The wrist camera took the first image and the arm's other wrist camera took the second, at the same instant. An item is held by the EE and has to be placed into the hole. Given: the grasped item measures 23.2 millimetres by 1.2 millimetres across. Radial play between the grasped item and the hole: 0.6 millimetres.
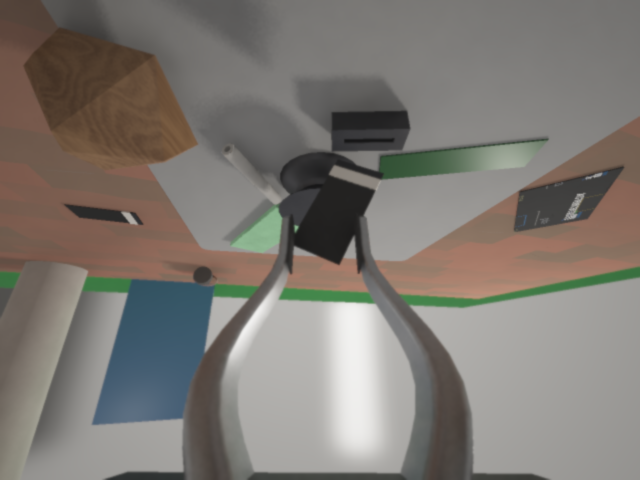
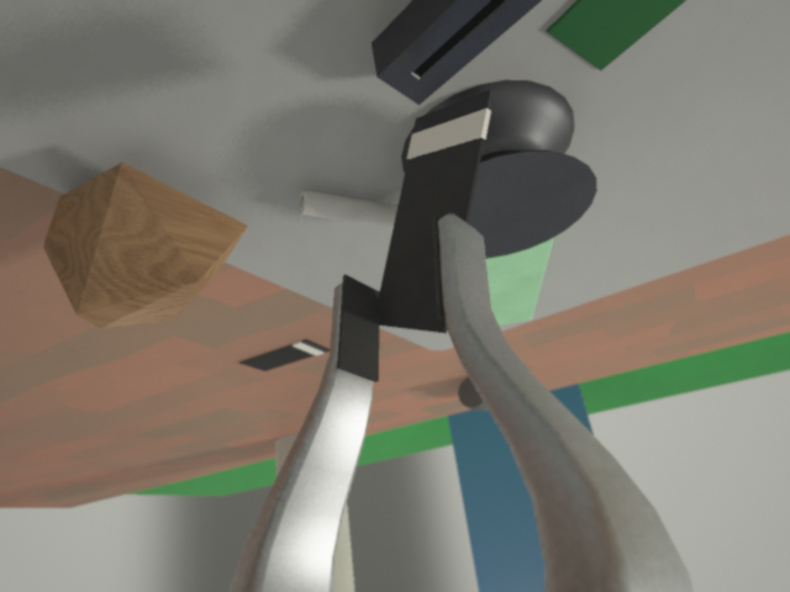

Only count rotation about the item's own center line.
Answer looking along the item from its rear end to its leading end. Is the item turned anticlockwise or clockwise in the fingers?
anticlockwise
